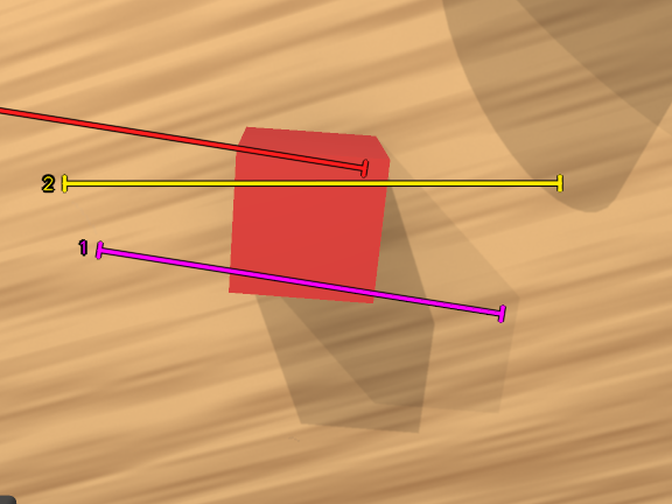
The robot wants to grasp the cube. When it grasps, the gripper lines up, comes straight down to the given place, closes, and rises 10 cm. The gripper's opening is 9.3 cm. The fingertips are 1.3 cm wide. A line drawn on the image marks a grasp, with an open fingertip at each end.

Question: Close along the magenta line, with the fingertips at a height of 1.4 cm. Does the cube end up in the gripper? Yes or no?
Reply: Yes
